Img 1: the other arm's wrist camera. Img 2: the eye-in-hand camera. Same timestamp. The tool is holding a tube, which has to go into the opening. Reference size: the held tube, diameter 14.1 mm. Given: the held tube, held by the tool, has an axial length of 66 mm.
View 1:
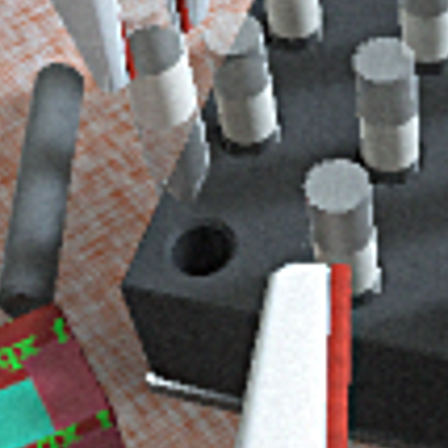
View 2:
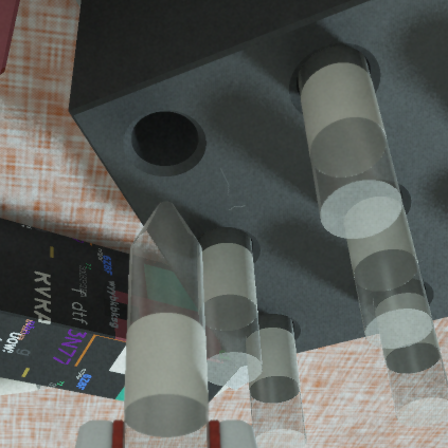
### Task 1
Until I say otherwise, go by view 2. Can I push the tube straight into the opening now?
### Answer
Yes. It's lined up and straight, so slide it straight in.
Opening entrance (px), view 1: (200, 247)
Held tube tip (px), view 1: (187, 197)
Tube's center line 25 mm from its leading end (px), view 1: (169, 128)
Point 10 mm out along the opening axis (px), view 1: (194, 223)
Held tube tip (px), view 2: (165, 207)
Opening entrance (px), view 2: (164, 144)
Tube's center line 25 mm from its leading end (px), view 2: (166, 302)
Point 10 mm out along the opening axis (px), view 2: (164, 175)
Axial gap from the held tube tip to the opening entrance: 19.8 mm
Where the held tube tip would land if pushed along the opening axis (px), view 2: (165, 144)
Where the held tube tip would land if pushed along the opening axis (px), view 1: (200, 246)
